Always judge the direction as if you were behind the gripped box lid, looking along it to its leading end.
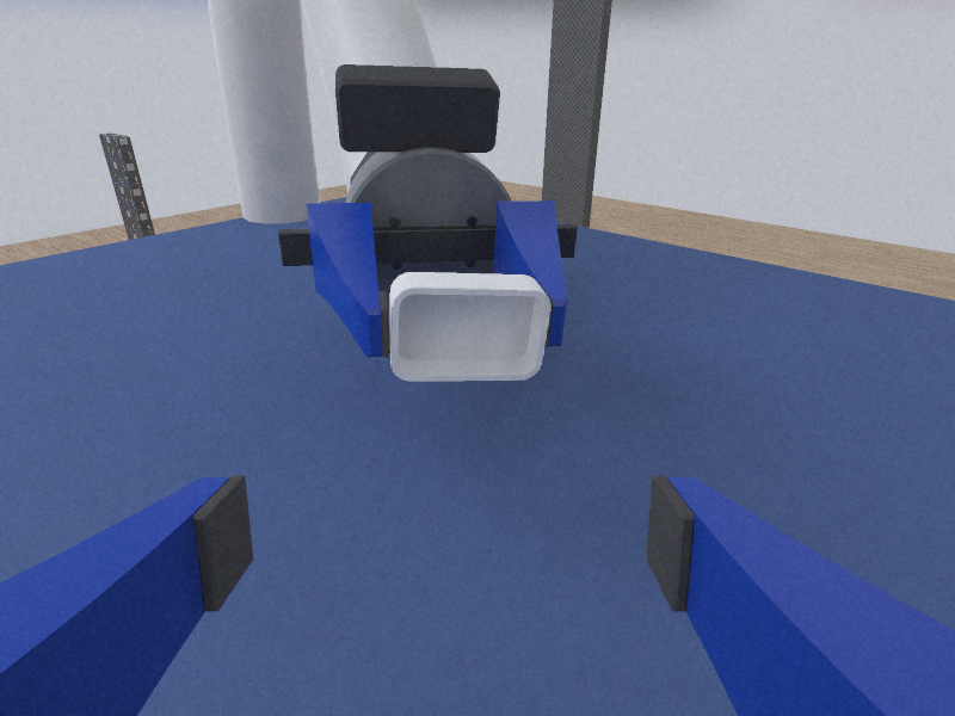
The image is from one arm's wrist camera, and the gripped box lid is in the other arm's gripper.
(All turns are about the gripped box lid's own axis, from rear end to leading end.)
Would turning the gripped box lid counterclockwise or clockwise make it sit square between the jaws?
Clockwise
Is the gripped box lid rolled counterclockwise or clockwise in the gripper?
Counterclockwise
